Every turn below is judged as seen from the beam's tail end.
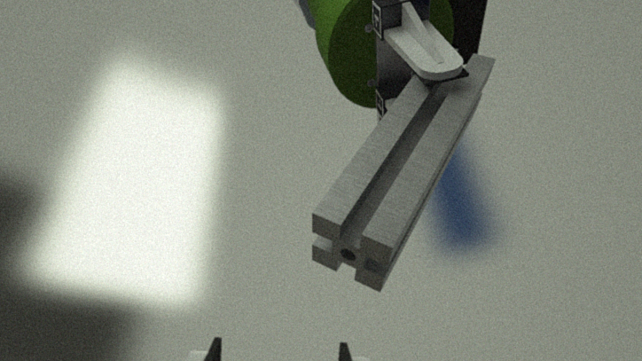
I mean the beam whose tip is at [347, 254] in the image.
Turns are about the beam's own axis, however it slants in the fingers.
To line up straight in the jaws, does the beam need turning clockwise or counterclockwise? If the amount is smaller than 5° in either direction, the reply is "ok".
Clockwise
